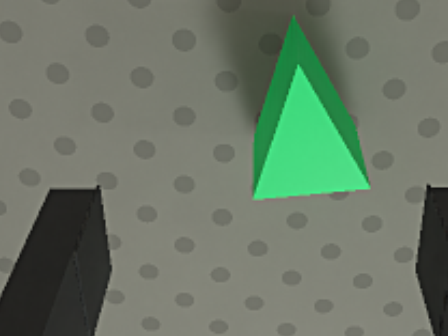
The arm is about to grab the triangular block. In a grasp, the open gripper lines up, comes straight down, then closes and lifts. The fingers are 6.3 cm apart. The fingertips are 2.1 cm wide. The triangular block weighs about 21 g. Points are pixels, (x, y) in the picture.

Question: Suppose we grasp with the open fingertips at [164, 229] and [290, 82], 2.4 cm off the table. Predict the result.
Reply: A finger hits the triangular block on the way in.
